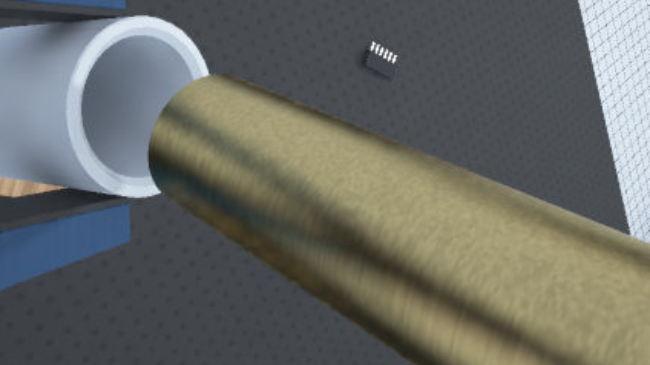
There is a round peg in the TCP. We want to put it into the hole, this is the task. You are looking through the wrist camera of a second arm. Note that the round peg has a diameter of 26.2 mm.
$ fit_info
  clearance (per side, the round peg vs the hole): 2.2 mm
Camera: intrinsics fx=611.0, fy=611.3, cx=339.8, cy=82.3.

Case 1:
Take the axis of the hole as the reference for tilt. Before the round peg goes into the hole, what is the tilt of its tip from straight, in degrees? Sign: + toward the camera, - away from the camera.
-6°
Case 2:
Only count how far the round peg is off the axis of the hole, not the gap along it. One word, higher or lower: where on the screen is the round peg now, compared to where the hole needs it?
lower
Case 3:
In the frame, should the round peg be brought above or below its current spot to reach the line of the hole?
Above
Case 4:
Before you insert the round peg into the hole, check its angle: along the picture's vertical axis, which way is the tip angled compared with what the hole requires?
Up
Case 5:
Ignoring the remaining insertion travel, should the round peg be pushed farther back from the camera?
Yes.
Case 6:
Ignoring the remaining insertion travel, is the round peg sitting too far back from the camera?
No.
